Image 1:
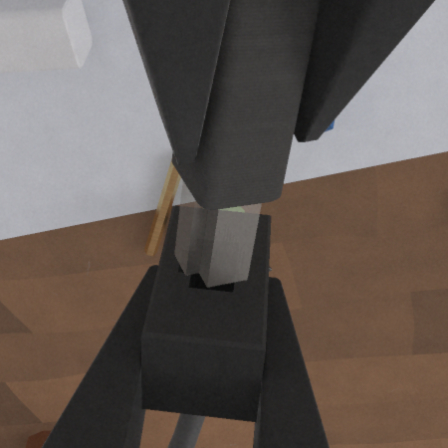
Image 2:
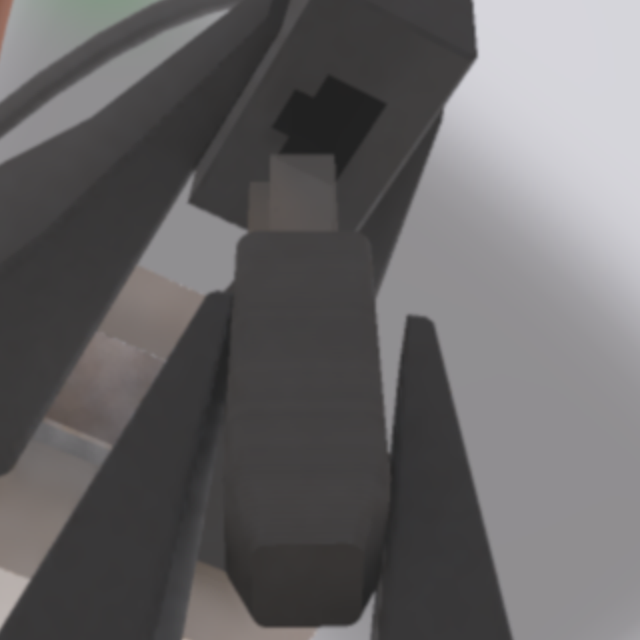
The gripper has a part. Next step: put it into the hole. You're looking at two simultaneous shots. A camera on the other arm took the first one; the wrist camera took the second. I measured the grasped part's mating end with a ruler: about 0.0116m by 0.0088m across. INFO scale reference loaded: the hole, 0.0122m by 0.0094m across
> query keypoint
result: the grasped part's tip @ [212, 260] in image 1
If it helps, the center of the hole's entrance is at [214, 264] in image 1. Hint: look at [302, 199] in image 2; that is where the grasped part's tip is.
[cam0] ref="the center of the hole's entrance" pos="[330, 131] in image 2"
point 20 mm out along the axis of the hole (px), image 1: [221, 165]
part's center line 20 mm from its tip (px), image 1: [229, 150]
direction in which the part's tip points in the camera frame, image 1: [-0.11, 0.86, 0.51]
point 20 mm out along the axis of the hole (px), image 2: [319, 240]
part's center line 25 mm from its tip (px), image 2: [304, 354]
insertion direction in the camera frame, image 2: [0.03, -0.50, 0.86]
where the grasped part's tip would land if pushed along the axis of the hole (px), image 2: [305, 169]
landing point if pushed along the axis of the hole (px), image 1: [210, 288]
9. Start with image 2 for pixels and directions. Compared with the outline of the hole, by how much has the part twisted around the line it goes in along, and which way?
Anticlockwise, 28°.
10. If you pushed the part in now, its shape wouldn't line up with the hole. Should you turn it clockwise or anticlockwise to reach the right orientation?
Turn it clockwise.
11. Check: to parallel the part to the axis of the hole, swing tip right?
yes
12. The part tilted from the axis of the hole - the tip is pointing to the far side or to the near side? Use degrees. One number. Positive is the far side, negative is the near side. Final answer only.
+1
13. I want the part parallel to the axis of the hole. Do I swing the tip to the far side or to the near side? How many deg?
1° to the near side
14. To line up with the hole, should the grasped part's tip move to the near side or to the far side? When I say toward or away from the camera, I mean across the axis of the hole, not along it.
near side
